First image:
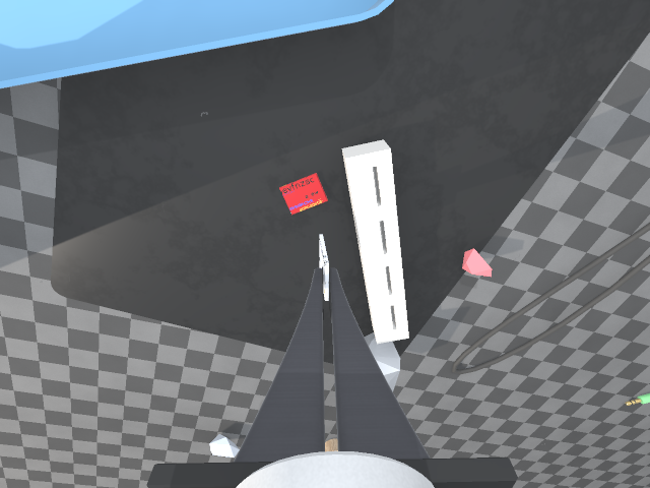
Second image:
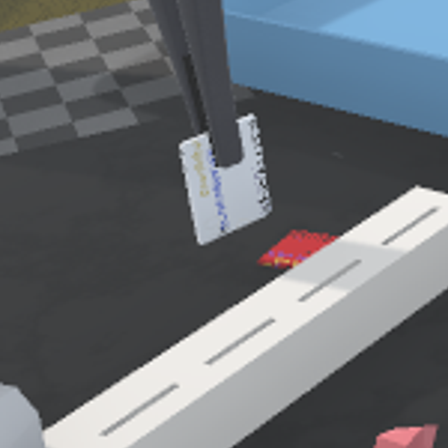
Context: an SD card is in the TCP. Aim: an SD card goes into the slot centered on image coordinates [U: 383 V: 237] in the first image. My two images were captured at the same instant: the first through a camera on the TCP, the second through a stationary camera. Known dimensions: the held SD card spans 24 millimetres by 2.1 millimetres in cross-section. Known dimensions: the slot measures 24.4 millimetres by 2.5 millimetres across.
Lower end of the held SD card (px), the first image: x=321, y=251
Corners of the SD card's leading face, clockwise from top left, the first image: x=319, y=234, x=322, y=234, x=322, y=267, x=319, y=268
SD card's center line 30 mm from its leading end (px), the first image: x=326, y=281
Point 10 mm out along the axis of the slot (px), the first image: x=387, y=246
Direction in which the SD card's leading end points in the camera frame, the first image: [-0.11, -0.50, 0.86]
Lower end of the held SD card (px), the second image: x=235, y=228
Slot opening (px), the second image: x=330, y=280
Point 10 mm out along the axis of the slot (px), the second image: x=324, y=248
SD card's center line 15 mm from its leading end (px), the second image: x=227, y=182
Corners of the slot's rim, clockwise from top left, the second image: x=296, y=300, x=356, y=259, x=363, y=261, x=302, y=302
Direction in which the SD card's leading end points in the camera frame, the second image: [0.07, 0.90, 0.44]
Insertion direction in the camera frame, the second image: [0.11, 0.90, 0.41]
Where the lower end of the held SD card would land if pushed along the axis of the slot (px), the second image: x=239, y=246
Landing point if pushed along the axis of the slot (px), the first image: x=320, y=246
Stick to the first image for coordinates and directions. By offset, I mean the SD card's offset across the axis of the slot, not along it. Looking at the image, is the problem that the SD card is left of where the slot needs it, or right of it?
It's left of it.
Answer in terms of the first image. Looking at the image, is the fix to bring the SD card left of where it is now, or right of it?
The fix is to bring it right.
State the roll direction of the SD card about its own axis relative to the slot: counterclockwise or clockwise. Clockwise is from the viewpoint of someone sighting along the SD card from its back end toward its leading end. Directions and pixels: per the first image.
Clockwise
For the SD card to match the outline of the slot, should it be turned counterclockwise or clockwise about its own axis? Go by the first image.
Counterclockwise
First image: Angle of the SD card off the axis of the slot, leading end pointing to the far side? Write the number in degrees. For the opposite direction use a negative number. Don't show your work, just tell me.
0
